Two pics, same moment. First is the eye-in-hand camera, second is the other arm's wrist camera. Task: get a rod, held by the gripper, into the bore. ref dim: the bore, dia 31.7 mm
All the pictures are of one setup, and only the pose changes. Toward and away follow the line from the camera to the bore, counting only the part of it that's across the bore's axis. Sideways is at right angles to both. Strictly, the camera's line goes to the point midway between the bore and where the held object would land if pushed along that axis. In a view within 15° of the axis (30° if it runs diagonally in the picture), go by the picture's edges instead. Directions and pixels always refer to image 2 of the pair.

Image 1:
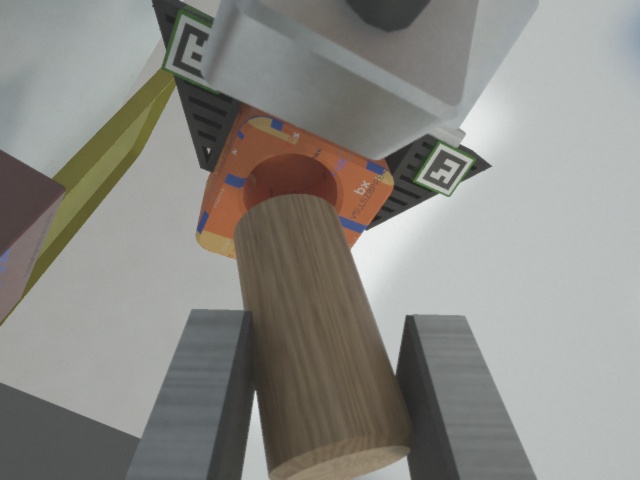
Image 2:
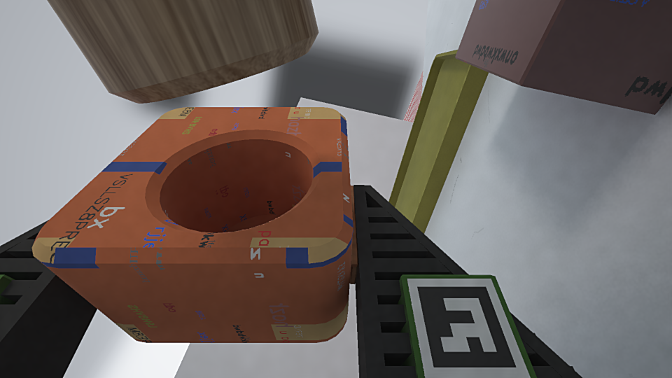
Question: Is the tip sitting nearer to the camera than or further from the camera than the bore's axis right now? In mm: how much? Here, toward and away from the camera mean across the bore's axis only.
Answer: nearer, 4.2 mm
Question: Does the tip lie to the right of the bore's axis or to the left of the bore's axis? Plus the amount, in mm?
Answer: right, 2.5 mm
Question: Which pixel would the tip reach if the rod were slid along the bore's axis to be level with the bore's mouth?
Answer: [253, 178]
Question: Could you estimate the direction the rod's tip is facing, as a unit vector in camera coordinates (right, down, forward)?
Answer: [0.22, 0.81, 0.53]

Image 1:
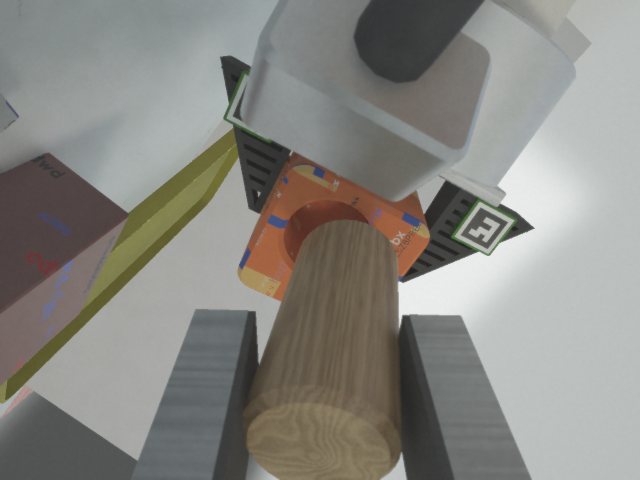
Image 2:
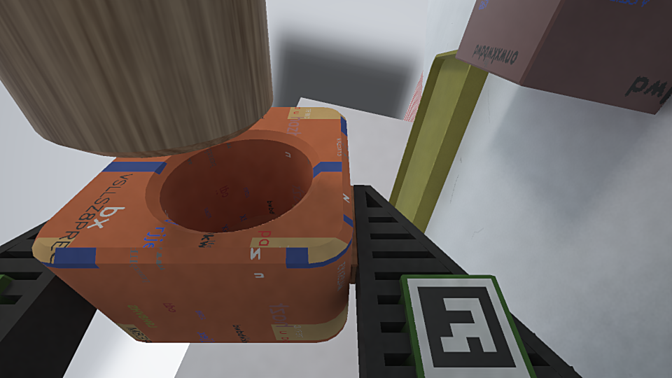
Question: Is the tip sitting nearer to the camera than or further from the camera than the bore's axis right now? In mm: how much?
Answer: nearer, 4.1 mm
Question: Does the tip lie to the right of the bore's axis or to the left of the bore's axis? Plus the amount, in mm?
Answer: left, 7.1 mm
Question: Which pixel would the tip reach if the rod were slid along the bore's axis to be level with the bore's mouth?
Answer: [206, 191]
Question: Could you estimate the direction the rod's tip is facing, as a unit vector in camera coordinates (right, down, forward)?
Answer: [-0.07, 0.78, 0.62]

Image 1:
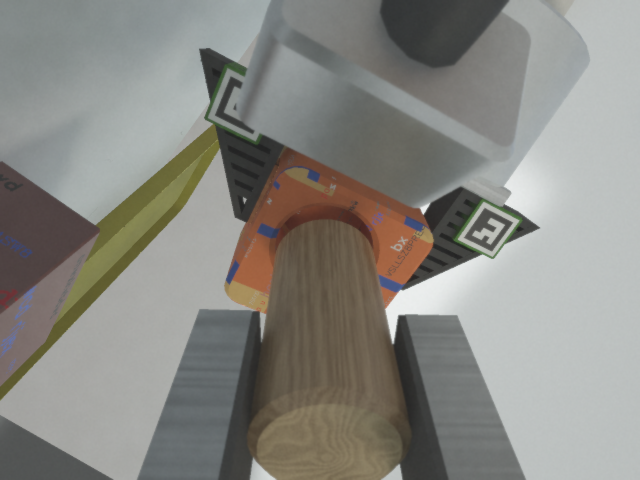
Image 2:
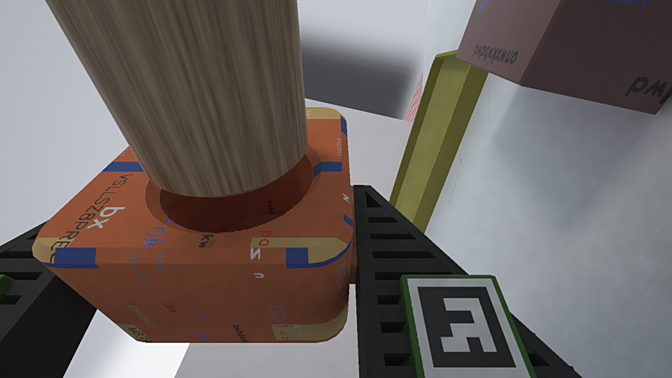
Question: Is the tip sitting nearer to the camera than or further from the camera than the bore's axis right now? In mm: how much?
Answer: 0.0 mm
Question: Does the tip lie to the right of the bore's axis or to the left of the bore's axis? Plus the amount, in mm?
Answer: 0.0 mm
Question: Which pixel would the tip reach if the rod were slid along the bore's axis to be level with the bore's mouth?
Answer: [238, 170]
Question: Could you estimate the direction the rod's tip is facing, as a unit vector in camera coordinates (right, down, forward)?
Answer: [0.00, 0.76, 0.66]

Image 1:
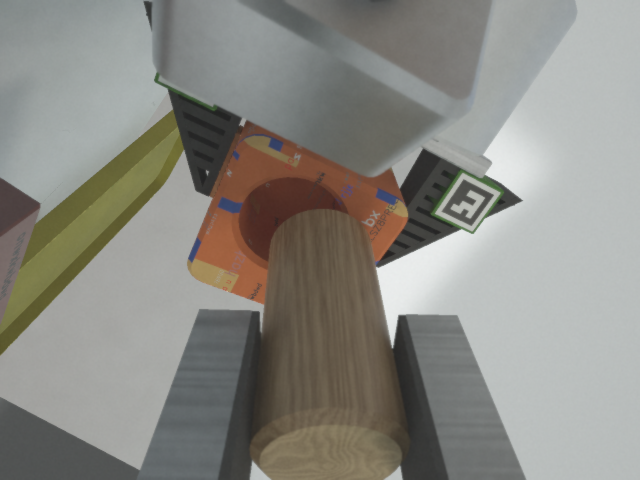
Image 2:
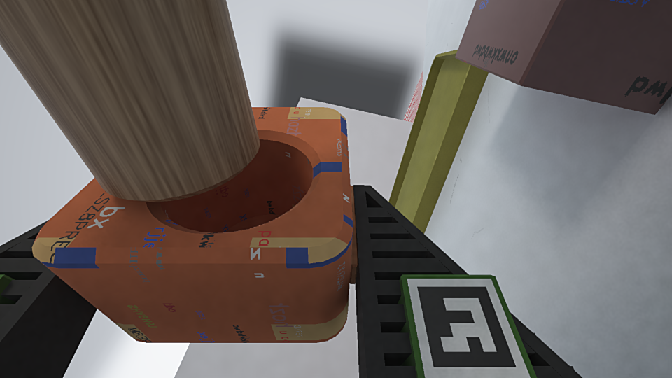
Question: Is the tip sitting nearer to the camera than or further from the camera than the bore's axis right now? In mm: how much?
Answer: further, 6.3 mm
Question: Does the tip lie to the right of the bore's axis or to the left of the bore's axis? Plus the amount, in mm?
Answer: left, 8.6 mm
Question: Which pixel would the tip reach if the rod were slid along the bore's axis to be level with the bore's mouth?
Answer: [191, 165]
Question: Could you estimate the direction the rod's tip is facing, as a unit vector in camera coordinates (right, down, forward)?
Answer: [0.04, 0.79, 0.61]

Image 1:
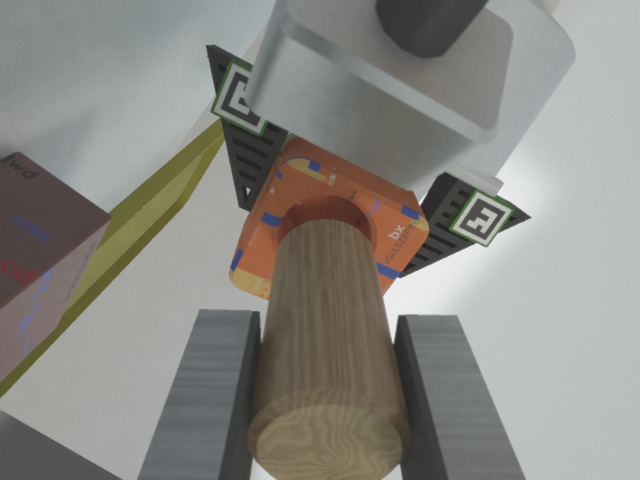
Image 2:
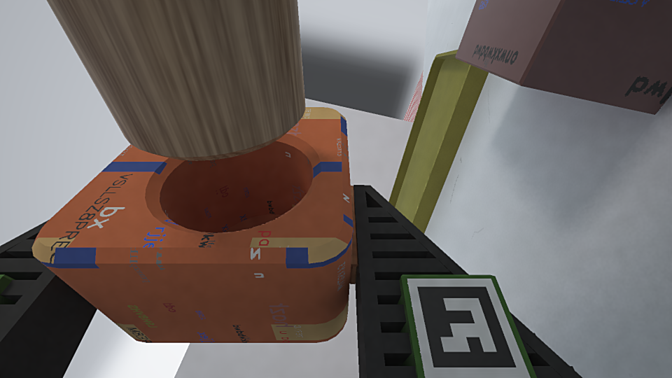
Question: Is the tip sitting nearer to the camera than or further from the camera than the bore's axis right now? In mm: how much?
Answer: 0.0 mm
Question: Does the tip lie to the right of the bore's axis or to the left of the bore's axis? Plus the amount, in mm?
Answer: 0.0 mm
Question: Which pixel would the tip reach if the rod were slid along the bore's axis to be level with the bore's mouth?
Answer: [238, 169]
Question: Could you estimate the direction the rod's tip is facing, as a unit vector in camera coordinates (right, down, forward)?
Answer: [0.00, 0.76, 0.65]

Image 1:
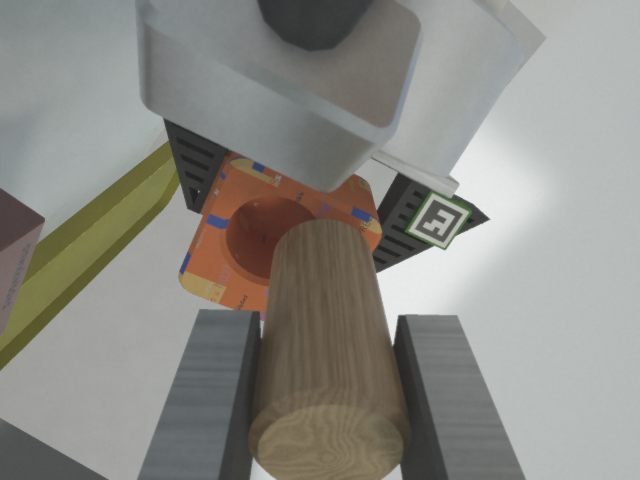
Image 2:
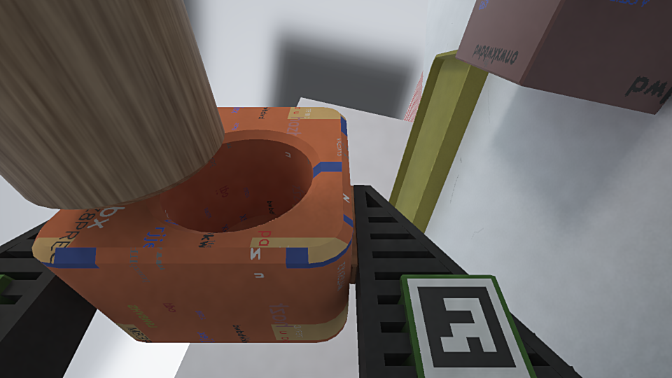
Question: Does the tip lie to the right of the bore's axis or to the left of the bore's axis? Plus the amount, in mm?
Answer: left, 15.4 mm
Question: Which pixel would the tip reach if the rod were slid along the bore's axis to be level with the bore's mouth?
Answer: [156, 187]
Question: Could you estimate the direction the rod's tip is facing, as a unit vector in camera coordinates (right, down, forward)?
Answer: [0.02, 0.75, 0.66]
